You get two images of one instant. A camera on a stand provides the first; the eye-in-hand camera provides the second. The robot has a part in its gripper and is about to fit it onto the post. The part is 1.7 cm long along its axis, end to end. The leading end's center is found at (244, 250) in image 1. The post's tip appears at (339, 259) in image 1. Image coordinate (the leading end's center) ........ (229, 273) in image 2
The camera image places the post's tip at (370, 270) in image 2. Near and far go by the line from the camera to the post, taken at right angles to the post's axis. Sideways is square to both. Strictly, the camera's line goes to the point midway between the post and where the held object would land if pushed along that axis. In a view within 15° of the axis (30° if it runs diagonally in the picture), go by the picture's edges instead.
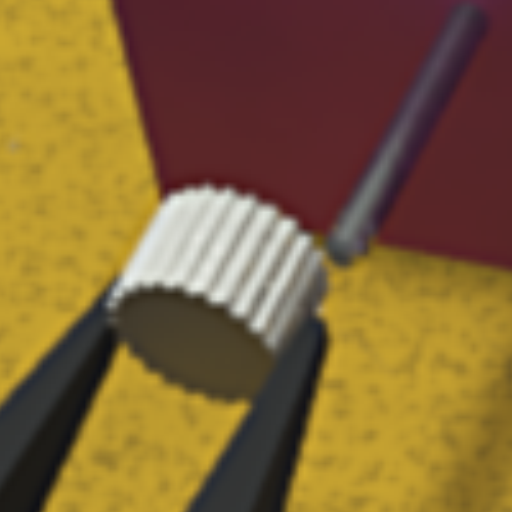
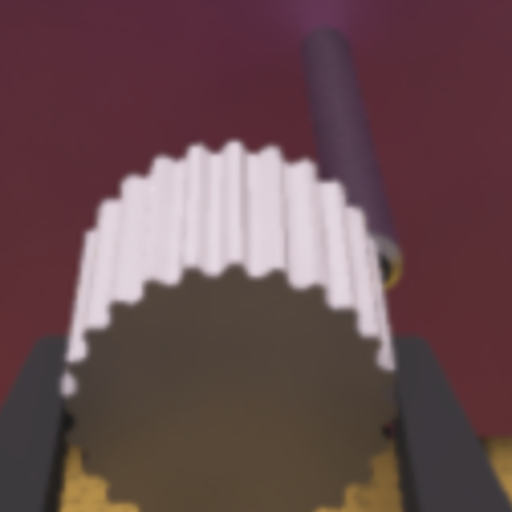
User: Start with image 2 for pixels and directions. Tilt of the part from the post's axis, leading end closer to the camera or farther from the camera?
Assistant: closer
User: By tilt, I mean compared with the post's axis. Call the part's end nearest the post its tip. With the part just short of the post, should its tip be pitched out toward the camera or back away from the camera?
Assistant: Back away from the camera
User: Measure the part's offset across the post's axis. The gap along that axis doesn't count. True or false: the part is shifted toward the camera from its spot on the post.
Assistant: True
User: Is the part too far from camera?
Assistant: No
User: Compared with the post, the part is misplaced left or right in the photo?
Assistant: Left
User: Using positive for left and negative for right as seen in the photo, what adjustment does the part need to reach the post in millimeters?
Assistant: -12 mm
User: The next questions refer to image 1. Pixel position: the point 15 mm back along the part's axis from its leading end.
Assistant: (200, 332)
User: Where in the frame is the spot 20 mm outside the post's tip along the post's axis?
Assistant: (283, 363)
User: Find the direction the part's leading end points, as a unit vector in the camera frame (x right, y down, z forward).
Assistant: [0.32, -0.74, 0.59]
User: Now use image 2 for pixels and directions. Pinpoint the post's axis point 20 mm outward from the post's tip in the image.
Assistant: (398, 410)
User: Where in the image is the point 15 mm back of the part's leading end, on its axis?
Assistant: (229, 388)
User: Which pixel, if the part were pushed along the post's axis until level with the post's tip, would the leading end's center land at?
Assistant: (229, 254)
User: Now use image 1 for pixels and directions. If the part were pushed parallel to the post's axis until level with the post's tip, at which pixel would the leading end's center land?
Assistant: (253, 234)
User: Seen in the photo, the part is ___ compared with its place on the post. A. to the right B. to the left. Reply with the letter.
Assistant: B
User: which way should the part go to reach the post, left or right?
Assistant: right
